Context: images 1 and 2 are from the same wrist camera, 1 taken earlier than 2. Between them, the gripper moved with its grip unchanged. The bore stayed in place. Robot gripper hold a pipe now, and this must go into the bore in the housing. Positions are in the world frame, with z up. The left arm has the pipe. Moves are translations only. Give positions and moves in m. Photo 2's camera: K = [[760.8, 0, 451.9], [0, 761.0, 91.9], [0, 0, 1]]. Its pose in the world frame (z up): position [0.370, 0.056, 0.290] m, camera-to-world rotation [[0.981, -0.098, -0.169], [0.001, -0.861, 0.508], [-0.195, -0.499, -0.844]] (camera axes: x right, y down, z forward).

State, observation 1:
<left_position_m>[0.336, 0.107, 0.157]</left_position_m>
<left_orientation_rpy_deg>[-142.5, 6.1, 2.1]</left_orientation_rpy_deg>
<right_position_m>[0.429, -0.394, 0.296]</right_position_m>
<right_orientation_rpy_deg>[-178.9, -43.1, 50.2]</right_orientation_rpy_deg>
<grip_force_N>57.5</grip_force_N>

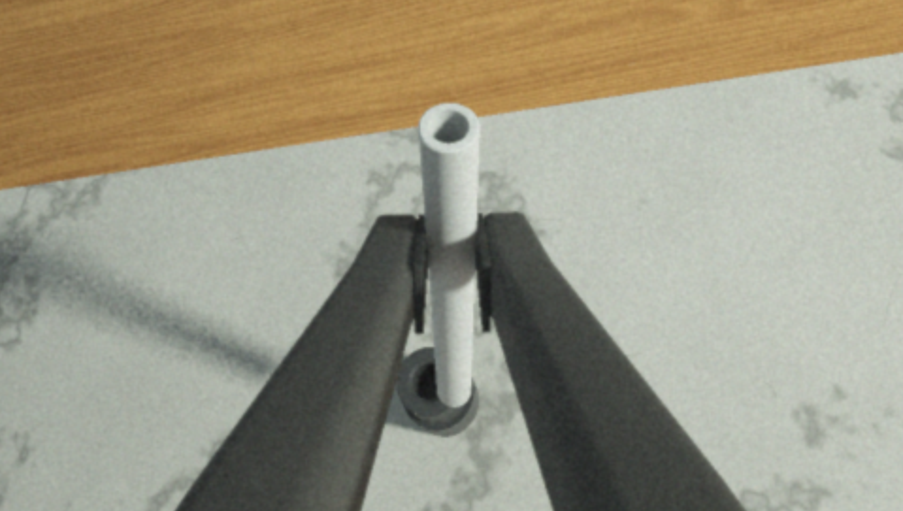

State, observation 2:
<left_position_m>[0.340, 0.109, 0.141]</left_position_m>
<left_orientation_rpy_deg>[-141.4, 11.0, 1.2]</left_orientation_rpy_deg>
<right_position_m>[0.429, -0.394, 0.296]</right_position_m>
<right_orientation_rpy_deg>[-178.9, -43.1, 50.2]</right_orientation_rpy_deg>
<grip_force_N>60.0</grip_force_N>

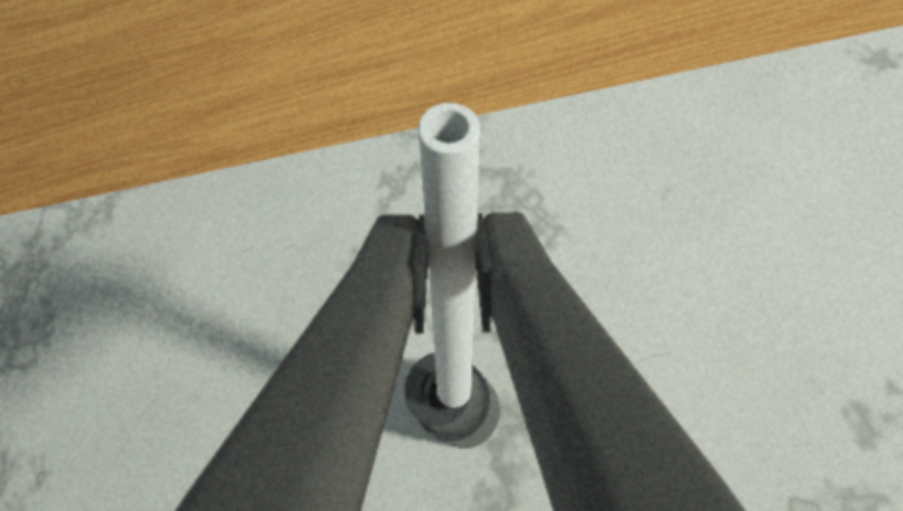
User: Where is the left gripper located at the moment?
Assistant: [0.340, 0.109, 0.141]
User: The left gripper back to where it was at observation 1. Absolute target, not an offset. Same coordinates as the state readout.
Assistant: [0.336, 0.107, 0.157]
